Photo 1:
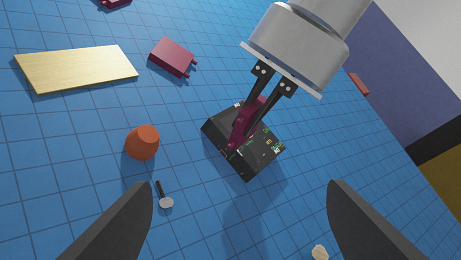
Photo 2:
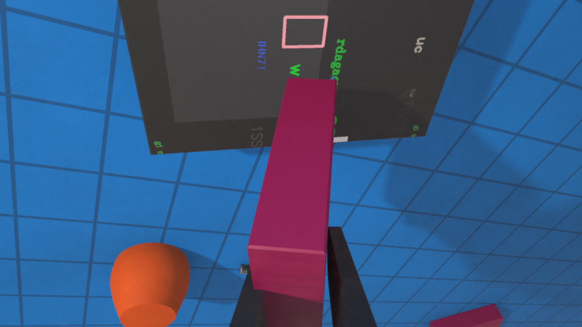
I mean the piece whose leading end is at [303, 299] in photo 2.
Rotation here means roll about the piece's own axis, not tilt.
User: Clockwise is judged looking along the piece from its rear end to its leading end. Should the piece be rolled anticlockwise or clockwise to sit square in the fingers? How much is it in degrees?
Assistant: 6° anticlockwise
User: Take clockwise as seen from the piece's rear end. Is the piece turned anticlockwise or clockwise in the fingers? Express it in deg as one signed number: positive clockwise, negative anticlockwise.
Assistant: 6
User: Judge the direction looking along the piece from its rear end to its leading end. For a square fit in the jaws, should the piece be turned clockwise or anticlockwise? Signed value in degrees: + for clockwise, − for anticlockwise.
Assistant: -6
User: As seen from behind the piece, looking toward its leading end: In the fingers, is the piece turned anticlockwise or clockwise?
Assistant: clockwise
